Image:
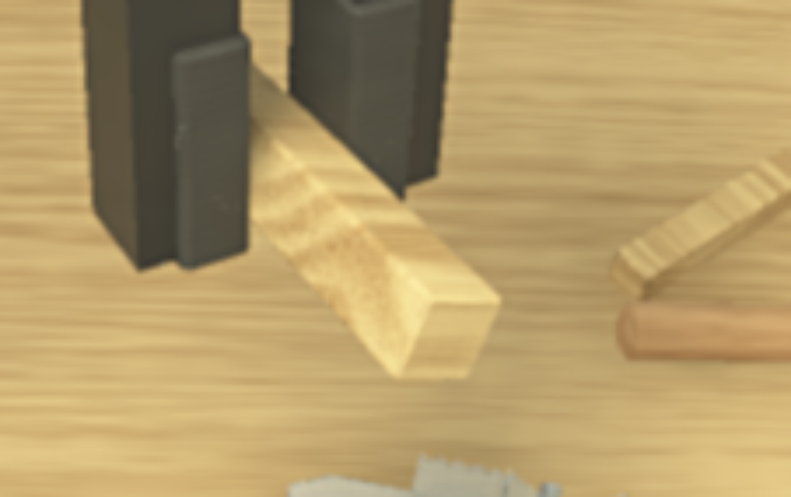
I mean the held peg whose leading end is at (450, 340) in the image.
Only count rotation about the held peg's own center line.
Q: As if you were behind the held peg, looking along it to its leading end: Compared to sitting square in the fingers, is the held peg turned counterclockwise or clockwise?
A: counterclockwise

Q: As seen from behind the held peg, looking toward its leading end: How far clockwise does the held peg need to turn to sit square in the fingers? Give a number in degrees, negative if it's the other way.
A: 22

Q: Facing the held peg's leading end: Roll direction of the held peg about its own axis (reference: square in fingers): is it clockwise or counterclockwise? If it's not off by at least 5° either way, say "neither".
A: clockwise

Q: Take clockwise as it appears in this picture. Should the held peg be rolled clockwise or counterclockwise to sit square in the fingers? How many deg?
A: counterclockwise, 22°
